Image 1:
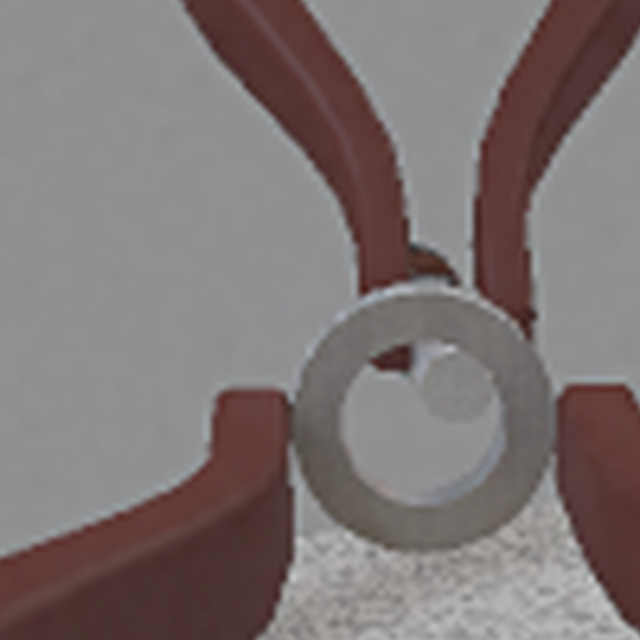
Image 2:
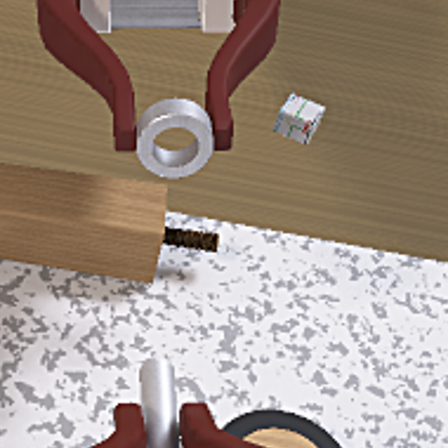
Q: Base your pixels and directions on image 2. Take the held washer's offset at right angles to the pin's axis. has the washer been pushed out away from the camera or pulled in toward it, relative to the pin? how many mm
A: pulled in toward the camera, 5.9 mm

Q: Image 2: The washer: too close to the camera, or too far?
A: Too close

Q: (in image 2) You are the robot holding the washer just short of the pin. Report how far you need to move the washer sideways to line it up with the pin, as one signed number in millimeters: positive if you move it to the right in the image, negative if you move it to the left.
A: -7.4 mm
